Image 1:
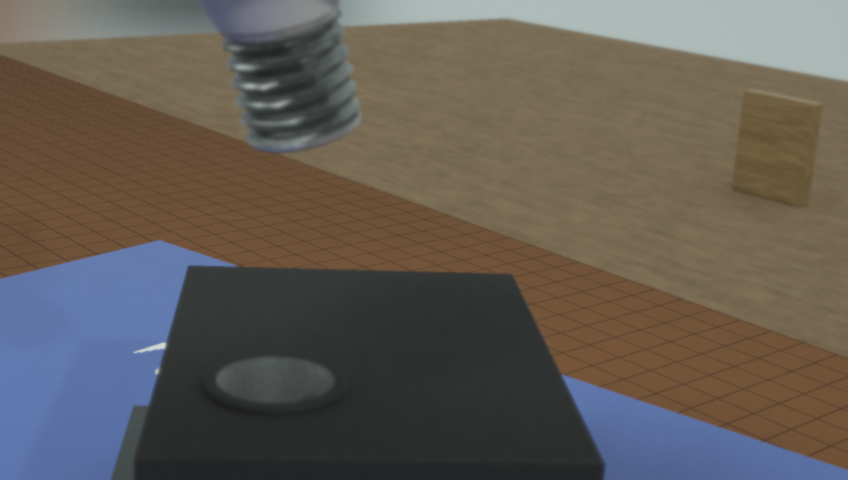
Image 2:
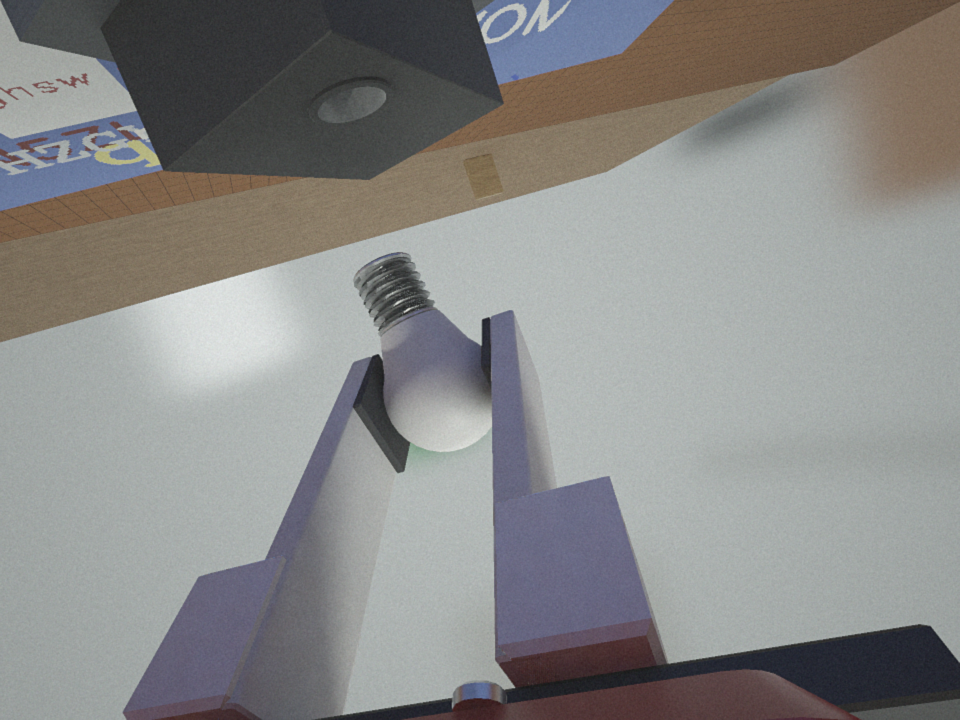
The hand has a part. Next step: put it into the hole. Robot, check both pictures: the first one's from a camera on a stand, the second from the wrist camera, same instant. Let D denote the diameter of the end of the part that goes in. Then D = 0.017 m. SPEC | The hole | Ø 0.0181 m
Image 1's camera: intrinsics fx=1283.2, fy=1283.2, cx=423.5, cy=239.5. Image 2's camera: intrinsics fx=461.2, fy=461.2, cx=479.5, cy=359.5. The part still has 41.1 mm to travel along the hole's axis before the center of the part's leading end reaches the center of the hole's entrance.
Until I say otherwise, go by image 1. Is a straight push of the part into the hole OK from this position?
No. Swing the part's tail end 14° to the right and 8° further from the camera, pivoting on its leading end. Shift the part 3.2 mm to the left and 8.3 mm further from the camera. Then guide it straight in.
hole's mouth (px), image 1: (275, 379)
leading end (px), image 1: (304, 130)
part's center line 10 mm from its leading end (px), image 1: (289, 62)
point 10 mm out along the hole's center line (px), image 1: (277, 318)
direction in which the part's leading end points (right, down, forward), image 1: [0.17, 0.89, 0.43]
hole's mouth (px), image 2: (352, 105)
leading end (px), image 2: (381, 268)
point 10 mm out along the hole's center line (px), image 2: (366, 145)
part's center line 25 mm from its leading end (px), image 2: (424, 353)
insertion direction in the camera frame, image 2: [-0.33, -0.93, -0.16]
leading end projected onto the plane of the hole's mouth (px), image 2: (320, 106)
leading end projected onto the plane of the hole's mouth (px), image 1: (296, 401)

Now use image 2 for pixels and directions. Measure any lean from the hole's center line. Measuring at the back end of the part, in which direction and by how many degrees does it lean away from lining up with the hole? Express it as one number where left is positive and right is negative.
-6°

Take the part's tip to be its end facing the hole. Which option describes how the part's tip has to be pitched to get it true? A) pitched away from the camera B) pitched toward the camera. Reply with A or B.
B

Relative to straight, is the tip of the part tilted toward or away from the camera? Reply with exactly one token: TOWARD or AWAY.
AWAY
